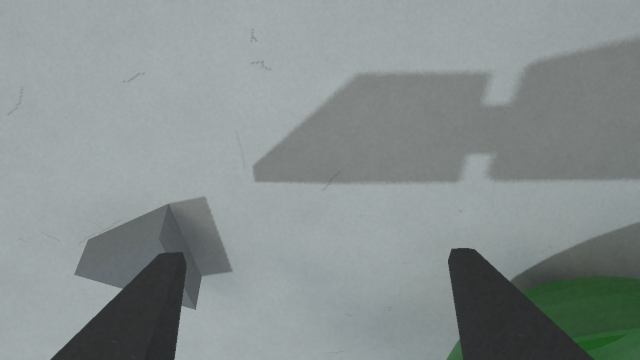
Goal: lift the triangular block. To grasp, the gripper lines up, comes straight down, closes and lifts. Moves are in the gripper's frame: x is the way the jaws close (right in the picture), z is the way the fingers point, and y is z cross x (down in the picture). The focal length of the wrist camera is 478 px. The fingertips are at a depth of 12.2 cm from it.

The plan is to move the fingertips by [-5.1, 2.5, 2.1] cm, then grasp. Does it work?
Yes

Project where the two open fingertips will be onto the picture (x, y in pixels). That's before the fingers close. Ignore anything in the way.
[55, 250] and [265, 247]

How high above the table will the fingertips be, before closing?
0.3 cm

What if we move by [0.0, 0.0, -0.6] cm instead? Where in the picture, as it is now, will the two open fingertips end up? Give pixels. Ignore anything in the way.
[180, 276] and [454, 272]
